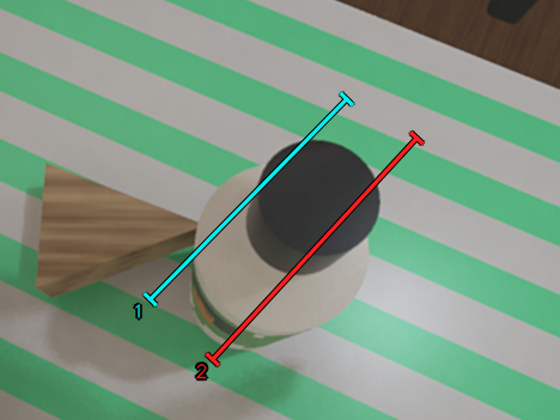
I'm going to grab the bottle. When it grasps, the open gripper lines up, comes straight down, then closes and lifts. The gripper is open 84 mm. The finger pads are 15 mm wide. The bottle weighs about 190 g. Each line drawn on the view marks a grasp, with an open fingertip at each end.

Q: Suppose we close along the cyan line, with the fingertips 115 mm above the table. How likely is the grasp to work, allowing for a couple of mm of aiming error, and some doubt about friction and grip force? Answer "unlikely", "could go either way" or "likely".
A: unlikely
